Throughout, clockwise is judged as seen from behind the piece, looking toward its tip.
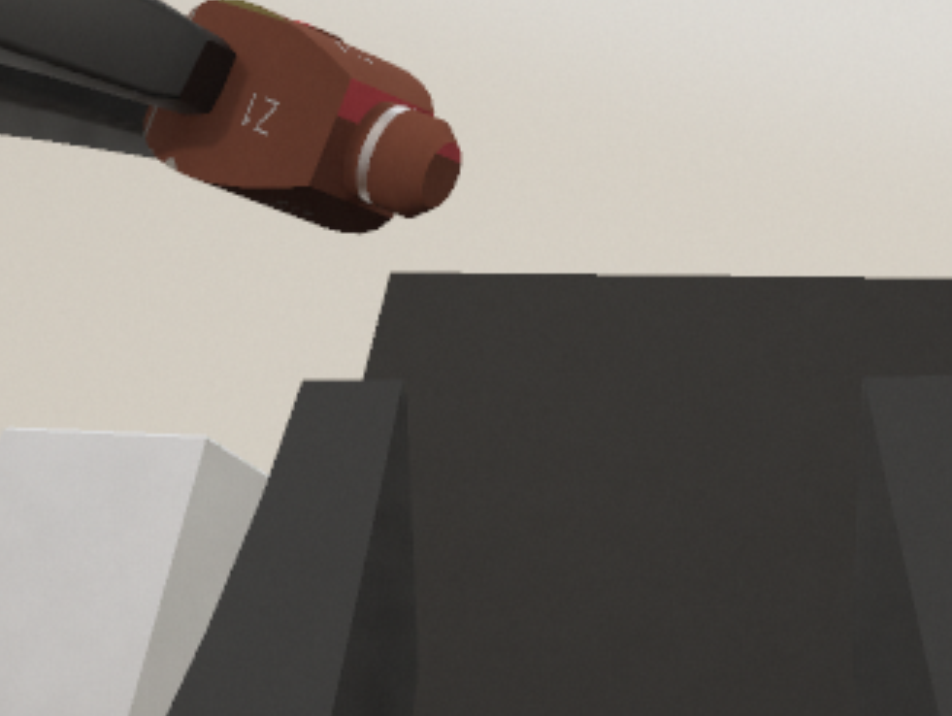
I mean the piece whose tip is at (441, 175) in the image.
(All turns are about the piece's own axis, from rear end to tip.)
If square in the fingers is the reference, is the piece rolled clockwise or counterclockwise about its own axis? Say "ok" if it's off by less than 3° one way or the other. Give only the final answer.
Clockwise
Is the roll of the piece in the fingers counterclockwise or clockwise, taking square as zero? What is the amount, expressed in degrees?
Clockwise, 5.6°
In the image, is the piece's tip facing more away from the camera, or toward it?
Toward
